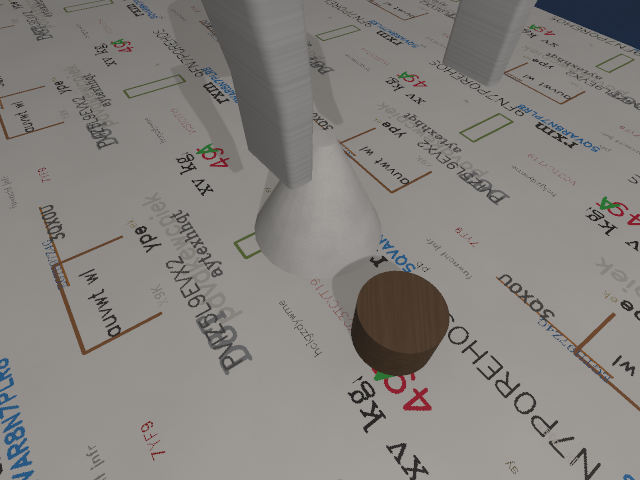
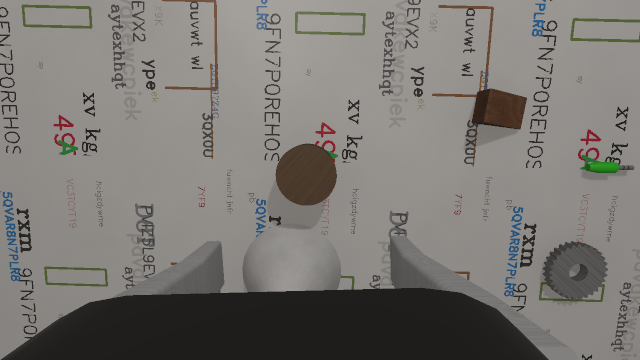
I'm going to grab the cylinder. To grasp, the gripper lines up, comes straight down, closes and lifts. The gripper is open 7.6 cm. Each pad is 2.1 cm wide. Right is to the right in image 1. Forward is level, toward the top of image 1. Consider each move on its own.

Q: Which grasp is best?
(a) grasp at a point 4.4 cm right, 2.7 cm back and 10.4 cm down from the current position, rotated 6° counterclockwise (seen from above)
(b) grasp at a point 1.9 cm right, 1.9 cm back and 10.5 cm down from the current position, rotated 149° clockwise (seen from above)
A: (b)

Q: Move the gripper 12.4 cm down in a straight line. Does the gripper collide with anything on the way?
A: Yes.

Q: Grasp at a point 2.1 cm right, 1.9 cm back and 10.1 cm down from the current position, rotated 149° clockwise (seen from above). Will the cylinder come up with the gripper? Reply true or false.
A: true

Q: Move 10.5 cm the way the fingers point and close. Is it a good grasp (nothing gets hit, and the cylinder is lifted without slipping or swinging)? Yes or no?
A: No

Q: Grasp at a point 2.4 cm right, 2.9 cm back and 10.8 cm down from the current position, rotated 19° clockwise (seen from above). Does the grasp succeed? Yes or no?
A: Yes

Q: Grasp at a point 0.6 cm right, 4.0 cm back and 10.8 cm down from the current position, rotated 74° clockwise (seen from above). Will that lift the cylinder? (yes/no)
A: no

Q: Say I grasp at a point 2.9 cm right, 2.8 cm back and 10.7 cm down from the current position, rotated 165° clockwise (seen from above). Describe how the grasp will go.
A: It's held firmly, and lifts cleanly.

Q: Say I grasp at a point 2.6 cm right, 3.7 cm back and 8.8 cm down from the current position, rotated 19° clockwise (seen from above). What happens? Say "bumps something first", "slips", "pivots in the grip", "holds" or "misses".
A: misses

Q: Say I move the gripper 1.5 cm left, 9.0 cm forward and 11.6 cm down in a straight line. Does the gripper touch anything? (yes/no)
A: yes

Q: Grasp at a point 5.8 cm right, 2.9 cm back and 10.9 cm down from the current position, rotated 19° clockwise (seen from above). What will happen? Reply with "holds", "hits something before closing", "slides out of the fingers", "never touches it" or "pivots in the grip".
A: hits something before closing

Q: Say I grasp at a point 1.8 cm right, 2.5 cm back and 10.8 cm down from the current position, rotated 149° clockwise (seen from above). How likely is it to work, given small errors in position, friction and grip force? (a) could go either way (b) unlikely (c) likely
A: c

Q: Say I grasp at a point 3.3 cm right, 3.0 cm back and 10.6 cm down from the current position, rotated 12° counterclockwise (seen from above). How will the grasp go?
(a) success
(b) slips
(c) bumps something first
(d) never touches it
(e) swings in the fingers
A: a
